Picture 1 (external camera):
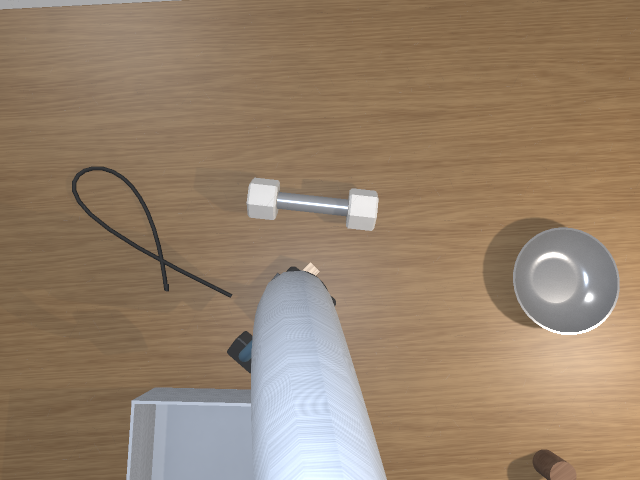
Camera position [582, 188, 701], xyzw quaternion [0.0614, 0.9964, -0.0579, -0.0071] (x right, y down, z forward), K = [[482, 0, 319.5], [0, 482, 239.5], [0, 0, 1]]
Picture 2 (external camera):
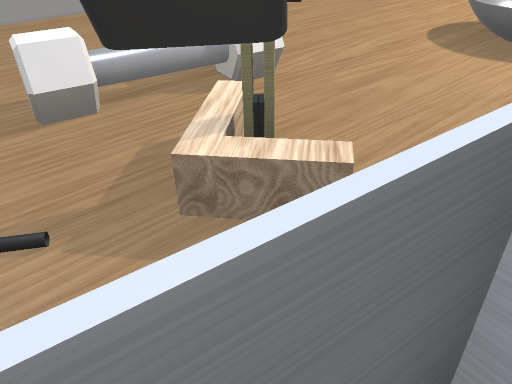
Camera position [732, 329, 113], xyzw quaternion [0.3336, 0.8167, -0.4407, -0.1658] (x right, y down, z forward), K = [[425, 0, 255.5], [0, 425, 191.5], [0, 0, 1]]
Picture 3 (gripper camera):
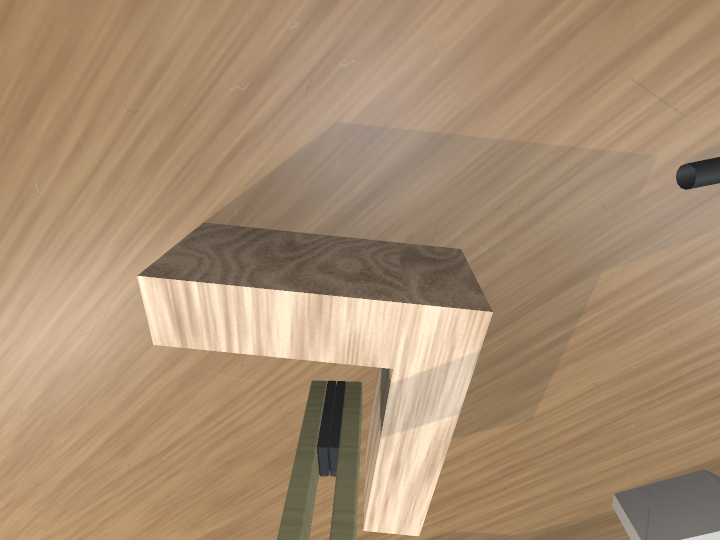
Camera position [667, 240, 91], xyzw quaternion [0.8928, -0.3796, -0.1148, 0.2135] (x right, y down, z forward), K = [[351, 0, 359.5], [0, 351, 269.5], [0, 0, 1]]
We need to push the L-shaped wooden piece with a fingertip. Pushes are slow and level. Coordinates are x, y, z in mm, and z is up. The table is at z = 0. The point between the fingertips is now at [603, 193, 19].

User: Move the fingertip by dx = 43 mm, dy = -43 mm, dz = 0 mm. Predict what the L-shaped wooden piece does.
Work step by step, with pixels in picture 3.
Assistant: The push goes from [337, 393] to [553, 396].
In picture 3, it goes mostly right.
The center of mass is at [367, 360]. Projected to the push's height, it's at [367, 368].
The push's line passes below the center of mass.
Pushing right, below the center of mass, turns it counterclockwise.
Answer: It slides, and turns counterclockwise by about 25° (seen from above).
